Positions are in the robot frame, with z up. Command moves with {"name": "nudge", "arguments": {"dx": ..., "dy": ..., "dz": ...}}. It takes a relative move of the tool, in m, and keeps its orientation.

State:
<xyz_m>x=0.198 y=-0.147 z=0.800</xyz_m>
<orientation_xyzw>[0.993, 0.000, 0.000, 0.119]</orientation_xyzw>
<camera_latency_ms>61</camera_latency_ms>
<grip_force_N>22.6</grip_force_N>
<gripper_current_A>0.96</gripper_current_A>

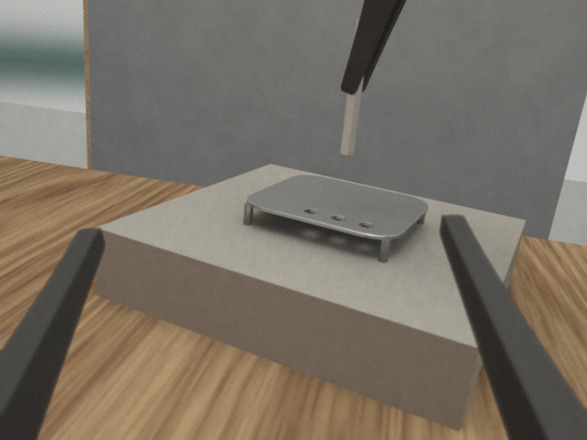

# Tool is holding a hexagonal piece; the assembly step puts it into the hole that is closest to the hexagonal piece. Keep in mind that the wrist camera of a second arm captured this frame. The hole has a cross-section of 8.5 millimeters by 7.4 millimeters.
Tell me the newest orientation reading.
[0.993, 0.000, 0.000, 0.119]
